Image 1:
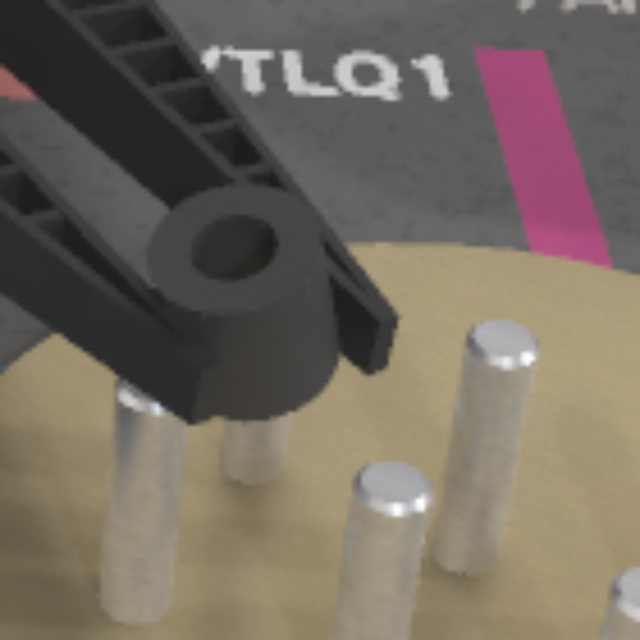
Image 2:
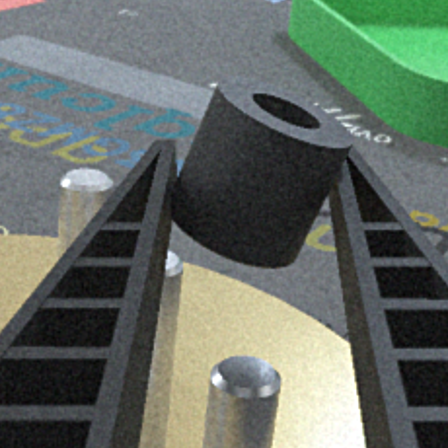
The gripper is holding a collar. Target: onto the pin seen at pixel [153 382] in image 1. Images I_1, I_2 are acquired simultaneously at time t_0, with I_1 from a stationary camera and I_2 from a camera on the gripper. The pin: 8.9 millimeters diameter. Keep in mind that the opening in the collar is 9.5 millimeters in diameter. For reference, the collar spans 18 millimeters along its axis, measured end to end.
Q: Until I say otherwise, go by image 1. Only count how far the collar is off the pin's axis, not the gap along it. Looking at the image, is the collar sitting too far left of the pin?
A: No
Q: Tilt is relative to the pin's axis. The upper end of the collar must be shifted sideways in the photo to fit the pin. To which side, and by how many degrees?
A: Right, 12.4°
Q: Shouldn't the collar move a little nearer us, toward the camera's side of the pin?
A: No
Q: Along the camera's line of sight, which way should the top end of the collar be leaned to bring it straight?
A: Away from the camera
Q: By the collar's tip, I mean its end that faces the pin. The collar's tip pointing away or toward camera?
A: away
